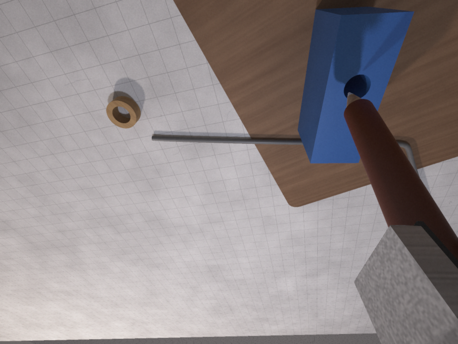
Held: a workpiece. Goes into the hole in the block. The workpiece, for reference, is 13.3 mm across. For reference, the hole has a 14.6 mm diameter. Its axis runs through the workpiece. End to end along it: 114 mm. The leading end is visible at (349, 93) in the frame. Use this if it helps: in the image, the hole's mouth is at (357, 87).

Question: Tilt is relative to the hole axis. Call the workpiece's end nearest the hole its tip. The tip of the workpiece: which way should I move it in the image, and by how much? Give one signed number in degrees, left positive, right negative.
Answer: 6°

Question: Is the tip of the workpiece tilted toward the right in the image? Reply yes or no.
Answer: yes

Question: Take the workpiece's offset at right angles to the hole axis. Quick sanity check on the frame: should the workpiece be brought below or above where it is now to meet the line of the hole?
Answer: Above

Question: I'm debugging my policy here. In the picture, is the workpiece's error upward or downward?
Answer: Downward

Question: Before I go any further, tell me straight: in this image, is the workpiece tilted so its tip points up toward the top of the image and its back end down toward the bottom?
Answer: Yes
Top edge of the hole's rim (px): (361, 74)
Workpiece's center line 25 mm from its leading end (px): (360, 115)
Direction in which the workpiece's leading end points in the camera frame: [0.16, -0.68, 0.72]
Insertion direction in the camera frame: [0.05, -0.62, 0.78]
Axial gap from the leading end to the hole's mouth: 7.2 mm
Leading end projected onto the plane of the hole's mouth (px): (344, 89)
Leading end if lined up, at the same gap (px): (362, 91)
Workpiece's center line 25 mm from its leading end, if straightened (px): (368, 111)
